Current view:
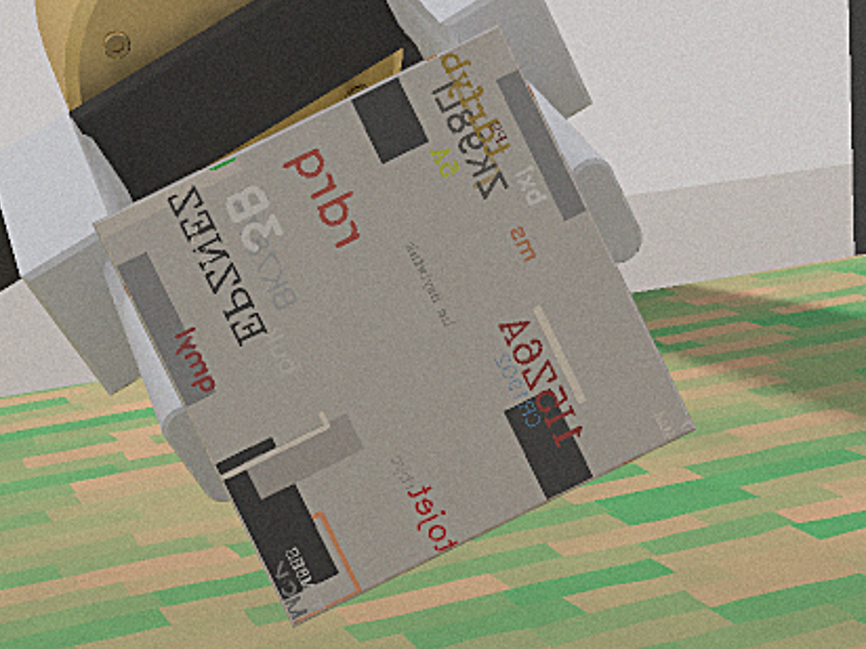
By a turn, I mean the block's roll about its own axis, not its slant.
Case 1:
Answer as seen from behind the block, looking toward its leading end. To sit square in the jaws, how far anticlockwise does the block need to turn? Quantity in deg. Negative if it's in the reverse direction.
-5.1
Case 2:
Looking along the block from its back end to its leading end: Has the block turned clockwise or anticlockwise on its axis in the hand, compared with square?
Anticlockwise
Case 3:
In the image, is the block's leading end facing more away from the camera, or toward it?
Toward
